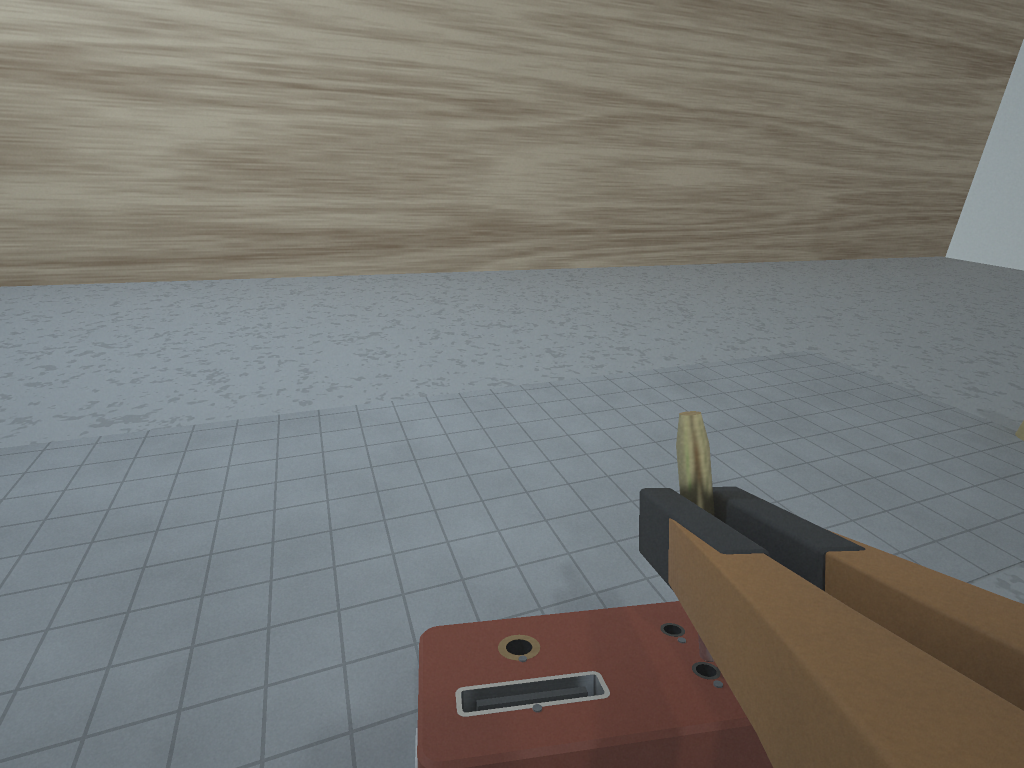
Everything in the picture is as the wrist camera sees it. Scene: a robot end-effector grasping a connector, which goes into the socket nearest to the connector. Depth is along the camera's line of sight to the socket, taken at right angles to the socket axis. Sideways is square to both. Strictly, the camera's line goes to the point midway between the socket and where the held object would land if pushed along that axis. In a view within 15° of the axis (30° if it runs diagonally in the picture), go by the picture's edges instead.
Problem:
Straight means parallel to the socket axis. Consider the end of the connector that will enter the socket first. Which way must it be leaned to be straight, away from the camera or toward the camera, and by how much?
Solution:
Toward the camera, 3°
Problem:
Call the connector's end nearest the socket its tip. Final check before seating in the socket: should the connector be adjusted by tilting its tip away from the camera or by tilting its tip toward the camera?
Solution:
It should be adjusted by tilting its tip 3° toward the camera.
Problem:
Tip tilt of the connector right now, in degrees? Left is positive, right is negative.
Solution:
-5°
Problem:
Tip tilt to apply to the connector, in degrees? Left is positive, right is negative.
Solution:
+5°
